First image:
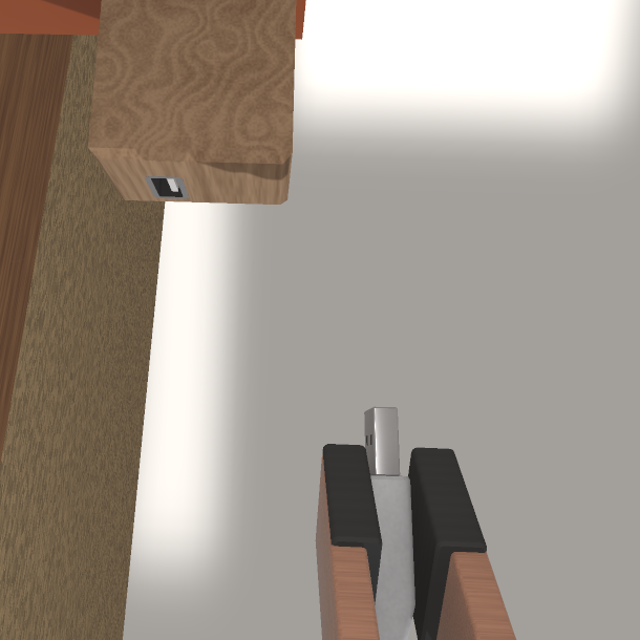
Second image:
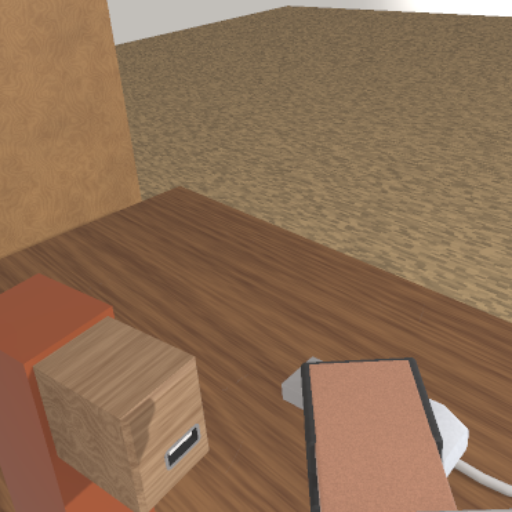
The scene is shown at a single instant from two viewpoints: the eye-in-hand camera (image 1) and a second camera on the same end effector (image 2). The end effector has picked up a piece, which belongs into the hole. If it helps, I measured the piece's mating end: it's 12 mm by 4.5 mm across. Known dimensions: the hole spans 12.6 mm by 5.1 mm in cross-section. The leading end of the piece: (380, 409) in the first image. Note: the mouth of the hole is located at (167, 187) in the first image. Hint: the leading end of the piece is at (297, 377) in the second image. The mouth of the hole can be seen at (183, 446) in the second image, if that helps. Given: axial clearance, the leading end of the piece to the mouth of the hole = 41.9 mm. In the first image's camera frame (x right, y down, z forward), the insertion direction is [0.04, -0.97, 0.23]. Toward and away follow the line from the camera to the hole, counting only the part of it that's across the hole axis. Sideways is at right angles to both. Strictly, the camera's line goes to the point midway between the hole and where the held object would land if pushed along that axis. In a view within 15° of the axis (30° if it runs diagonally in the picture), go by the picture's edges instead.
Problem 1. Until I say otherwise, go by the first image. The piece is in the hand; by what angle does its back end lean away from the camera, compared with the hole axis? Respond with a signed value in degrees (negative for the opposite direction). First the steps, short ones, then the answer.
Leading end at (380, 409)
30 mm back along its center line: (385, 581)
If it were straight, that would be at (380, 579)
The difference has a component of 3.0 px towards the camera
At about 1.5 px/mm, that's 3.0 / 1.5 = 2.0 mm
Its back end leans asin(2.0 / 30) = 4° that way, so its leading end points away from the camera
Answer: -4
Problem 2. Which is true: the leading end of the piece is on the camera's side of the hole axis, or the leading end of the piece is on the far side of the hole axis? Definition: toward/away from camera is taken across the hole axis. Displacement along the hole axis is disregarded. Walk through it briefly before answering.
The first image: leading end at (380, 409), hole at (167, 187)
The second image: leading end at (297, 377), hole at (183, 446)
Let g be the gap along the axis, d the offset away from the first image's camera, and s the offset to the right in the first image
s ≈ 42.9 mm
In the first image it looks 39.1 mm out along the axis: 0.96 g + 0.29 d - 0.04 s = 39.1
In the second image it looks -25.5 mm across the axis (down is positive): -0.85 d - 0.53 s = -25.5
Solving: g = 41.5 mm, d = 3.3 mm
Answer: Far side
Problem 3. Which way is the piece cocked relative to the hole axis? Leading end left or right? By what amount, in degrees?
1° left
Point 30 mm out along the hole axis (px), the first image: (157, 337)
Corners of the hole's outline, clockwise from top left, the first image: (150, 177), (176, 178), (183, 197), (159, 196)
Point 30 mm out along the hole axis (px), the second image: (264, 494)
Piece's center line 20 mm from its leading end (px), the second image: (372, 413)
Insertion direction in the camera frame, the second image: [-0.78, -0.17, 0.60]
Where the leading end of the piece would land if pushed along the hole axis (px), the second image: (169, 321)
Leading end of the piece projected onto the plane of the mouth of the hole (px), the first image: (379, 198)
